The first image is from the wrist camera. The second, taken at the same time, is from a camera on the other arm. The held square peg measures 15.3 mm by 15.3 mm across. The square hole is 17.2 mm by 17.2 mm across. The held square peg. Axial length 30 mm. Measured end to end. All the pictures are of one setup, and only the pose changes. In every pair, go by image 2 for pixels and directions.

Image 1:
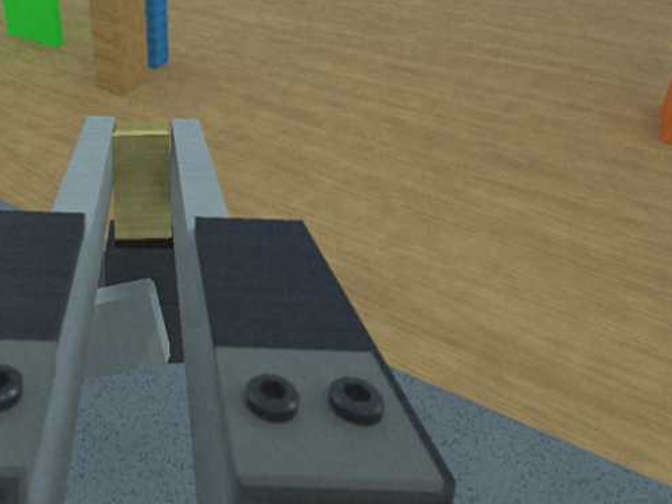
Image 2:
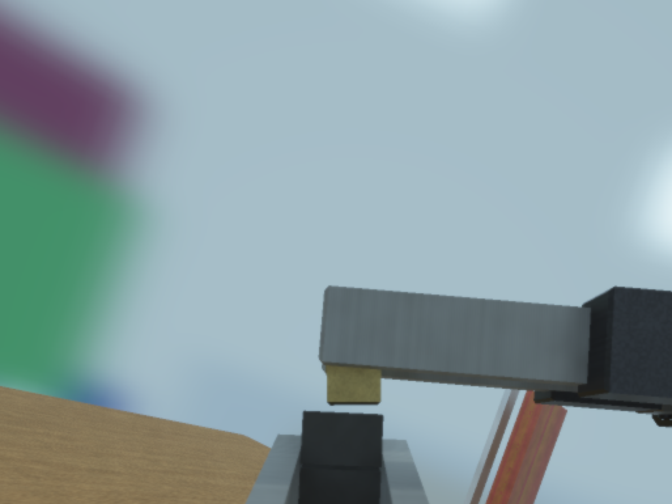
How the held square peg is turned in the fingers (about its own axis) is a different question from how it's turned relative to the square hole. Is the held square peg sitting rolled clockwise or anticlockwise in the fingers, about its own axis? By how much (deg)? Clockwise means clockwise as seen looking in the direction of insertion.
0°
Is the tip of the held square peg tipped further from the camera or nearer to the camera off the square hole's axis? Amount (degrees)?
2° further
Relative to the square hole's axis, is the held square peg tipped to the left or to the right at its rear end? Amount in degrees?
3° left
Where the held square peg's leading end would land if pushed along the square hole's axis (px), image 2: [353, 413]

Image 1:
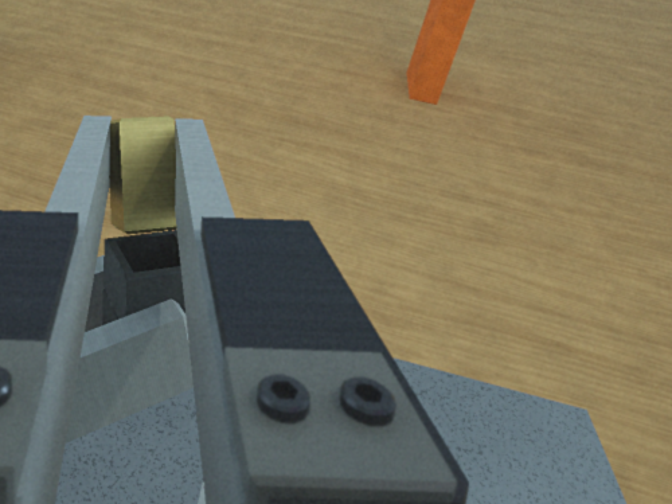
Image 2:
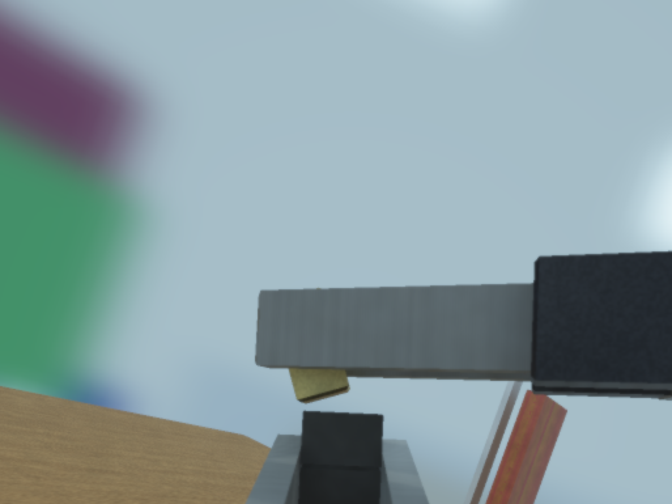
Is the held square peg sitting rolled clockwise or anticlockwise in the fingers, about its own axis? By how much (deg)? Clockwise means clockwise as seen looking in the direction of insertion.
16° anticlockwise
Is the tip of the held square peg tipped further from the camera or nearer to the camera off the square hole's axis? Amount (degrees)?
1° nearer
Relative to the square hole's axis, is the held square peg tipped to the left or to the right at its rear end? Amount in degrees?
18° left
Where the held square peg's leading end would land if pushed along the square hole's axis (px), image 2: [324, 411]

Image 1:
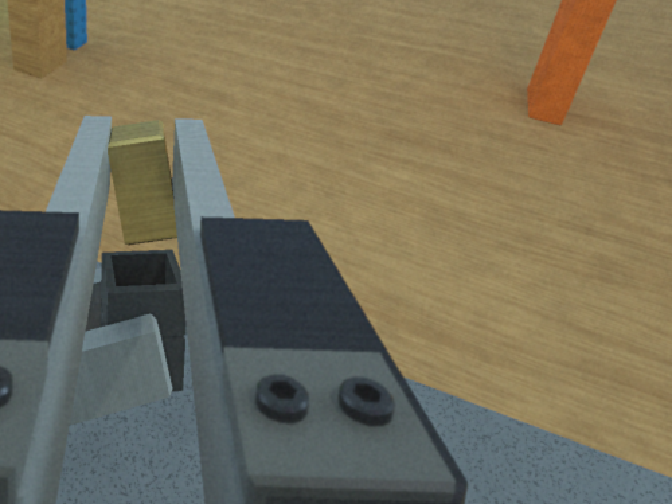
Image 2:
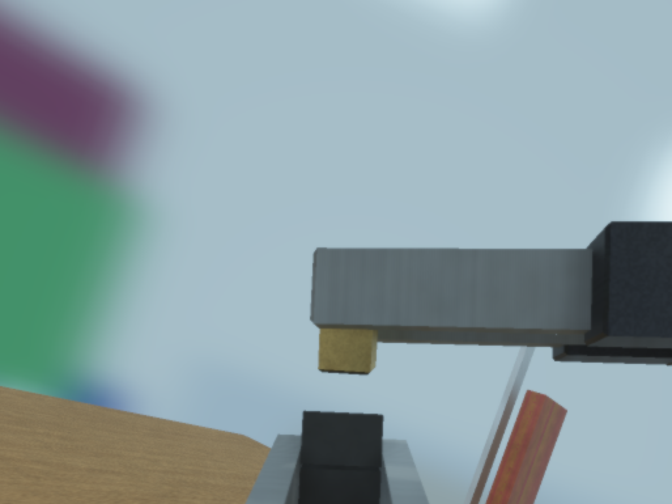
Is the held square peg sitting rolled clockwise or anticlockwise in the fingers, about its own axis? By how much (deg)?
0°
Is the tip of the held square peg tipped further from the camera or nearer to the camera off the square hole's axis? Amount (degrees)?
11° further
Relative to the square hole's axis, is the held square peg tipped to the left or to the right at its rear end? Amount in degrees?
0°
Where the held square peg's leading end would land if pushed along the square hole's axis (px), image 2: [345, 412]

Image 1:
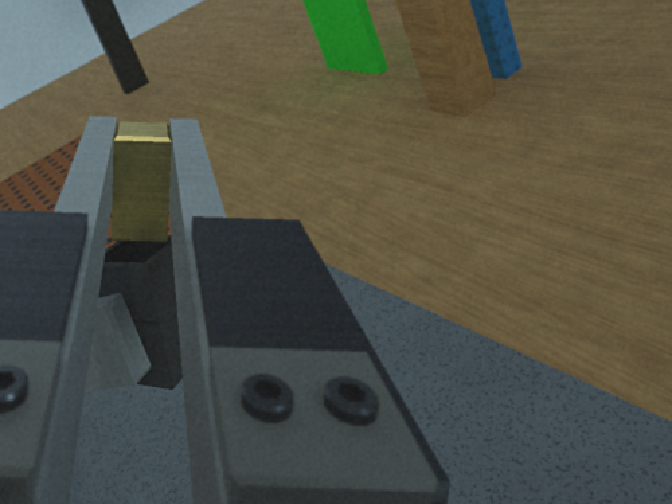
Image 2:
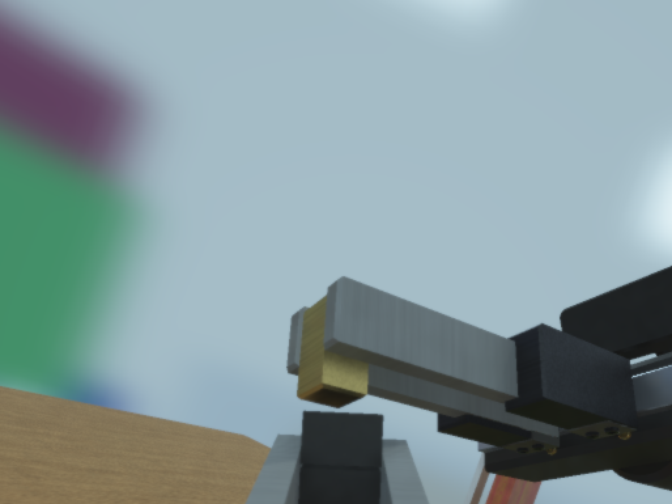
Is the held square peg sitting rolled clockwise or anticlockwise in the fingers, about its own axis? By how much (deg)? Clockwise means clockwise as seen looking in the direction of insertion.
0°
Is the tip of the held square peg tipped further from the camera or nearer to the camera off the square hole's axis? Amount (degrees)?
17° nearer
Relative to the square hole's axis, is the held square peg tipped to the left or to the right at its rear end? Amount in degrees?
1° right
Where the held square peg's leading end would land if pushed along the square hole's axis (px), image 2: [330, 412]

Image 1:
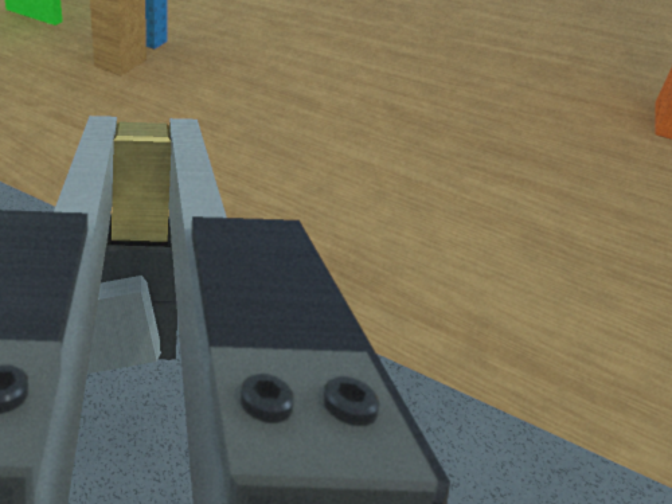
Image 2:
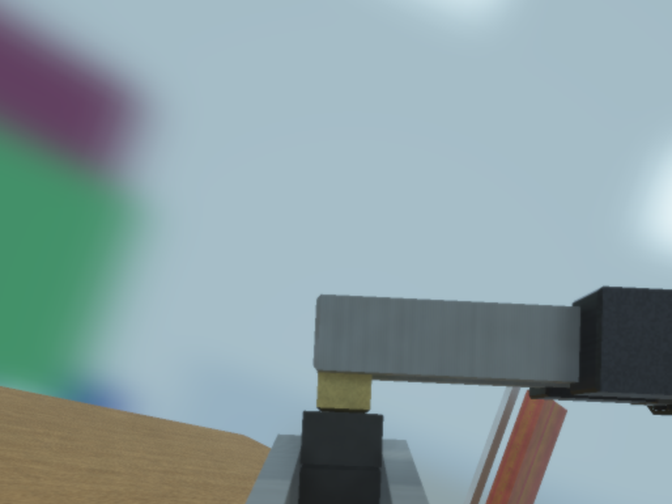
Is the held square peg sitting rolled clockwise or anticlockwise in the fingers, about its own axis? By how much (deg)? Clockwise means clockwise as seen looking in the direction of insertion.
0°
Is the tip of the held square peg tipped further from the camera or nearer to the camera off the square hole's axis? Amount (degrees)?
0°
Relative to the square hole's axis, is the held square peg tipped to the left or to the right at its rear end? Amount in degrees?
0°
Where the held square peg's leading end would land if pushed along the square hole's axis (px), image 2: [343, 412]
